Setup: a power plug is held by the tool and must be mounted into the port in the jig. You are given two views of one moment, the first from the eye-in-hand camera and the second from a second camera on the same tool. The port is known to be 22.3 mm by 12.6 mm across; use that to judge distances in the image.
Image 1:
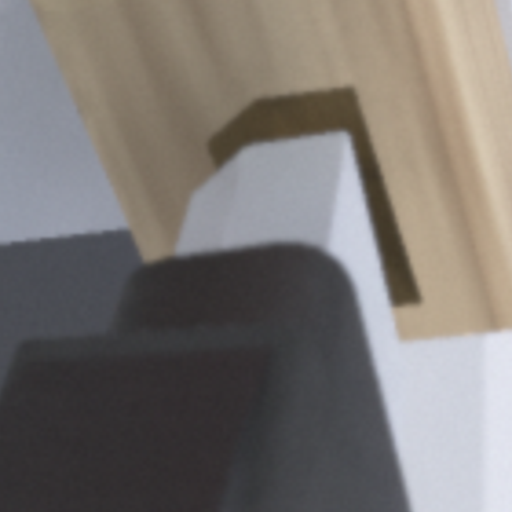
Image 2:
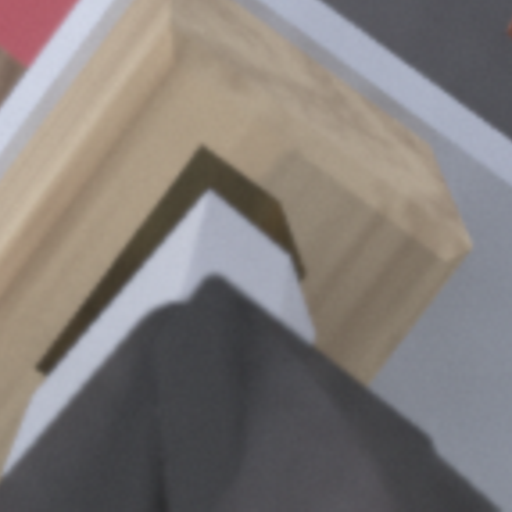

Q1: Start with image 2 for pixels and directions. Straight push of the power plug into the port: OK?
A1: Not yet. Swing the power plug's tail end 9° right and 4° toward the camera, pivoting on its tip. Then guide it straight in.
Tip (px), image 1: (298, 267)
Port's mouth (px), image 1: (312, 209)
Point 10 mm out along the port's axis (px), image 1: (292, 299)
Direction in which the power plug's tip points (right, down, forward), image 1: [0.03, -0.48, 0.88]
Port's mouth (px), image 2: (182, 304)
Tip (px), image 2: (184, 347)
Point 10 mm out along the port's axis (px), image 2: (184, 370)
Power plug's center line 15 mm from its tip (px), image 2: (152, 474)
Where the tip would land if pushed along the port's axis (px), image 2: (183, 305)
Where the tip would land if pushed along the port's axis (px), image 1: (311, 209)
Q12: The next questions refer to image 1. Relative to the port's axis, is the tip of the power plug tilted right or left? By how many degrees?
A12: Left, 1°
